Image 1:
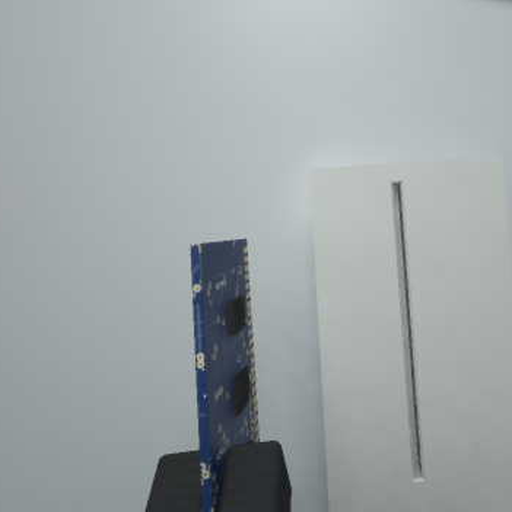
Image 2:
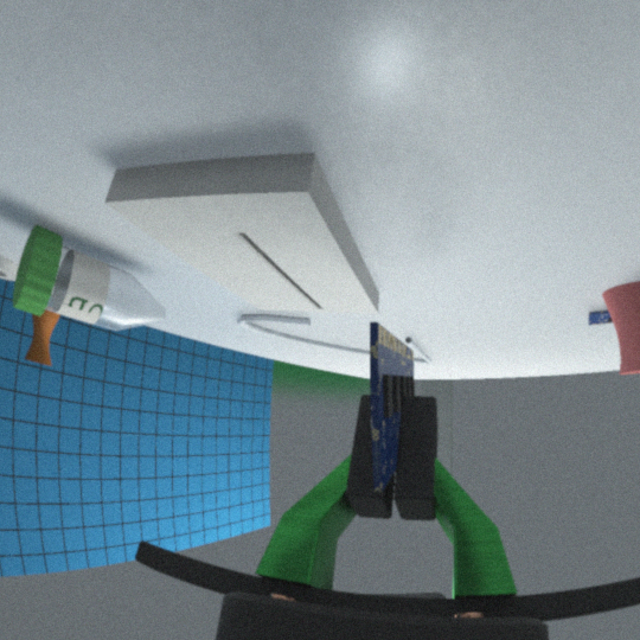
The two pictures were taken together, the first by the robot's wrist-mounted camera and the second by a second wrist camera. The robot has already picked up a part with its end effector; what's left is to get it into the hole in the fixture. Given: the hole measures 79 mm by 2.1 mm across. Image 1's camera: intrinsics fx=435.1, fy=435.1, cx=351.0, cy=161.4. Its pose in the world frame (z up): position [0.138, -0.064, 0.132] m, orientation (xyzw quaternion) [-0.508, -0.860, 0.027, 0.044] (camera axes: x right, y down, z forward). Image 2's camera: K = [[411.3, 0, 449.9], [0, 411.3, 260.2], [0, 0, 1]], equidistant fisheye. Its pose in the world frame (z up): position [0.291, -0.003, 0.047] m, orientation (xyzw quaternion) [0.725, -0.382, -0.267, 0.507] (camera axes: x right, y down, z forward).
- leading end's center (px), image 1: [254, 417]
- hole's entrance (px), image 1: [407, 327]
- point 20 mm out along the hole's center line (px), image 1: [422, 352]
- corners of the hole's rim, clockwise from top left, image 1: [393, 188], [400, 187], [422, 473], [414, 474]
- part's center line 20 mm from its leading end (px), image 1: [230, 467]
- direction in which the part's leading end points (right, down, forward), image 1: [0.00, 0.15, 0.99]
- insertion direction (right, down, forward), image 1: [-0.05, 0.09, 0.99]
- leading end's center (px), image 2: [398, 340]
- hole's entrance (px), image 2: [289, 281]
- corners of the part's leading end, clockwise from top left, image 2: [371, 322], [379, 322], [413, 350], [408, 350]
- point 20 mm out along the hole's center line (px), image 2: [283, 340]
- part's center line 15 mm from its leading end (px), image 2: [399, 393]
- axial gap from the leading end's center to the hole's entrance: 20.2 mm
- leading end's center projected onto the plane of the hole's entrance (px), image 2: [401, 272]
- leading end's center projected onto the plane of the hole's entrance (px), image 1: [267, 380]
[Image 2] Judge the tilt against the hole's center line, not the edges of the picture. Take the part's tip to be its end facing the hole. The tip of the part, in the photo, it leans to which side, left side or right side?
left
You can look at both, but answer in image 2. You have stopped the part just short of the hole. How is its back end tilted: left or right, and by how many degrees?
Right, 3°
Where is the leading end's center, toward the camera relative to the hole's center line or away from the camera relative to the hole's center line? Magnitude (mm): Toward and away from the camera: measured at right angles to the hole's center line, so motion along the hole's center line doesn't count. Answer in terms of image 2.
19.9 mm toward
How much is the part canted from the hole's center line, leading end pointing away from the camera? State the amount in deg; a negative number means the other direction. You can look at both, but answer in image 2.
-3
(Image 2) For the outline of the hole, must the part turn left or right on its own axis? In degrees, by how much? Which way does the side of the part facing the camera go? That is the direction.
2 degrees right
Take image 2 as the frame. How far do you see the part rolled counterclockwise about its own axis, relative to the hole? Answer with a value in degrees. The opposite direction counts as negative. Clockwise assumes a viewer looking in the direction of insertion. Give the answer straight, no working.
2
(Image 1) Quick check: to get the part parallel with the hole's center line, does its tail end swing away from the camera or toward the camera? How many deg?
3 degrees away
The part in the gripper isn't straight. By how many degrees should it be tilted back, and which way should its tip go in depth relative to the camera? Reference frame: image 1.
3°, tip toward the camera
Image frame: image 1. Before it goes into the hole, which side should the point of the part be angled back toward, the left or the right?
It should be angled back toward the left.
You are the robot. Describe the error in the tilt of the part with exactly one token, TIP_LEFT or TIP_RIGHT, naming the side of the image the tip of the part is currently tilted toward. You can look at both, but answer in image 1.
TIP_RIGHT
